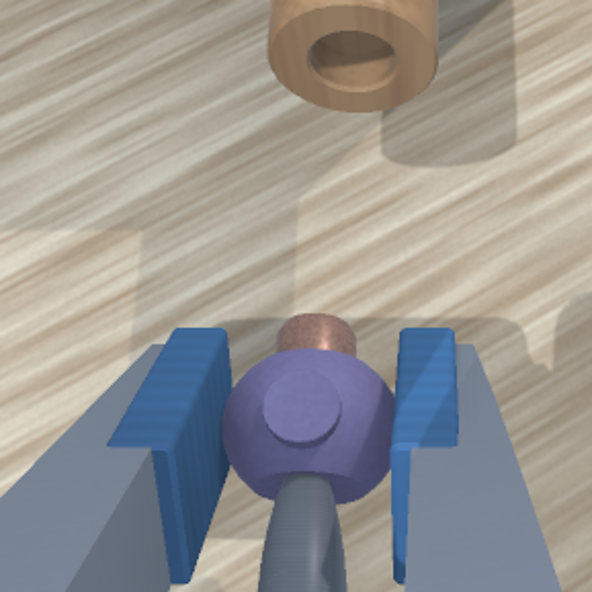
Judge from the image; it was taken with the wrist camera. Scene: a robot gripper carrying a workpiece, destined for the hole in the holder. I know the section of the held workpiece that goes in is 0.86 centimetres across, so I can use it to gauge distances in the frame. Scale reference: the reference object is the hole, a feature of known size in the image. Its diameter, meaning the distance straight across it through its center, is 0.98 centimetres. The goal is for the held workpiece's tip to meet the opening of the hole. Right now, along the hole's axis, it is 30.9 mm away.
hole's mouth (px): (353, 62)
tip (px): (317, 328)
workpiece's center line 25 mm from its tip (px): (307, 554)
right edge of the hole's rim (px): (396, 65)
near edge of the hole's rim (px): (354, 33)
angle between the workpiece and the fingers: 41.3 degrees
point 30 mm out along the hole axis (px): (345, 302)
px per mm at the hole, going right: 8.8
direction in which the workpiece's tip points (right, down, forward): [0.00, -0.93, 0.36]
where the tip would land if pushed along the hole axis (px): (326, 88)
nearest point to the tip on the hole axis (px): (345, 310)
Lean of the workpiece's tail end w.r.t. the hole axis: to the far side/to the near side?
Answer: near side
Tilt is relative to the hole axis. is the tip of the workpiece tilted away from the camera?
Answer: yes
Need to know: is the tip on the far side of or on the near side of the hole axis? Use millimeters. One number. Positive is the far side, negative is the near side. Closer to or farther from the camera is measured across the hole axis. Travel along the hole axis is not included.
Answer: 5.0
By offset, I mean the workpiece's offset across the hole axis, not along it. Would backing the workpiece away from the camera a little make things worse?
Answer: Yes
